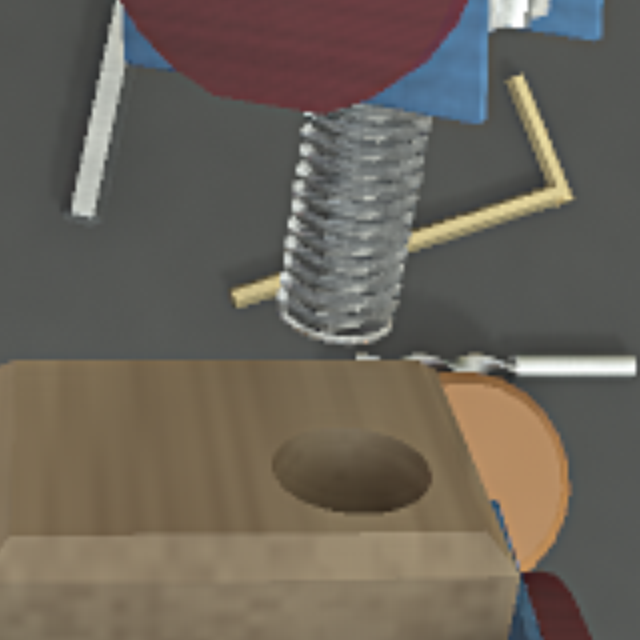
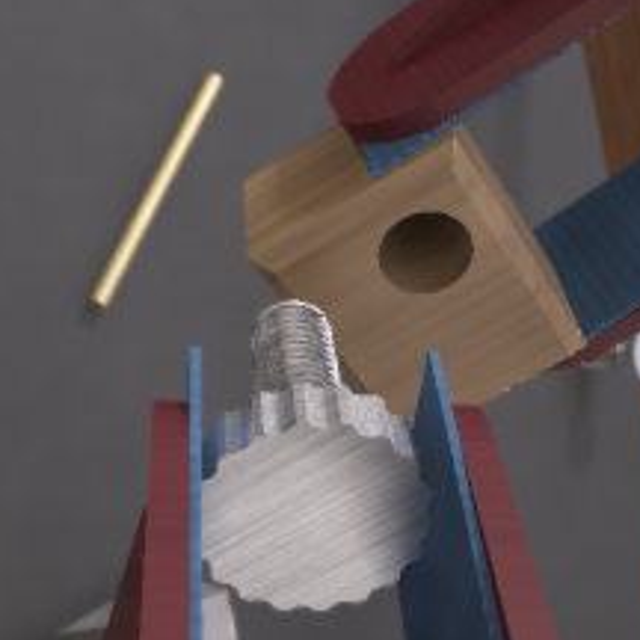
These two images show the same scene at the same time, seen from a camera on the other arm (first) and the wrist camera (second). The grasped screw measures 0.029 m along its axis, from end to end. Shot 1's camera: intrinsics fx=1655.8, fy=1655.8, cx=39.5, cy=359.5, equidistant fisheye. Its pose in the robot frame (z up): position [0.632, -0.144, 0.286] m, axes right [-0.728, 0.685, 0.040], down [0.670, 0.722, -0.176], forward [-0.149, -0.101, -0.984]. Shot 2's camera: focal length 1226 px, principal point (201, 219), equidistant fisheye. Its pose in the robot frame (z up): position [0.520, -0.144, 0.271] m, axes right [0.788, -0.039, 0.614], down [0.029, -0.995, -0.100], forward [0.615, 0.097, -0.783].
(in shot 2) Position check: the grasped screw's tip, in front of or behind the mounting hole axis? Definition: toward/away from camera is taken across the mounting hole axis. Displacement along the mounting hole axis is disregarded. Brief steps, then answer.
Shot 2: tip at (291, 333), mounting hole at (426, 253)
Shot 1: tip at (334, 316), mounting hole at (352, 469)
Let g be the gap along the axis, d the offset away from shot 2's camera, and s the offset to the right in shot 2
s ≈ -14.3 mm
In shot 2 it looks 3.7 mm out along the axis: 0.55 g + 0.83 d + 0.09 s = 3.7
In shot 1 it looks 9.7 mm out along the axis: 0.85 g + 0.08 d - 0.52 s = 9.7
Solving: g = 2.2 mm, d = 4.5 mm
=> behind

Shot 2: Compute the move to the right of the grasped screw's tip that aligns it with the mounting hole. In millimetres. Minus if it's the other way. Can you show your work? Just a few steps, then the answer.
Tip at (291, 333), mounting hole at (426, 253)
Gap along the axis ≈ 2.2 mm
Pushed straight in, it lands at (290, 320)
Its miss has a component of 146.3 px to the left
Scale that way ≈ 10.26 px/mm
Offset = 146.3 / 10.26 = 14.3 mm
=> 14.3

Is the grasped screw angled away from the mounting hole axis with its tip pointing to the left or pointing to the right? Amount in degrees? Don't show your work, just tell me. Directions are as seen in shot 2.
left, 1°
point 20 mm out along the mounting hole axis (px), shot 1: (385, 144)
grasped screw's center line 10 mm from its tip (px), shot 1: (358, 177)
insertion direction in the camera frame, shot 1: [0.00, 0.88, 0.48]
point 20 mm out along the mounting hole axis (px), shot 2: (462, 380)
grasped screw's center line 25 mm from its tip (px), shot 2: (309, 493)
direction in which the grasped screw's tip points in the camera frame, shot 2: [0.00, -0.43, 0.90]
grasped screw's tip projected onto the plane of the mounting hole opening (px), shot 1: (331, 346)
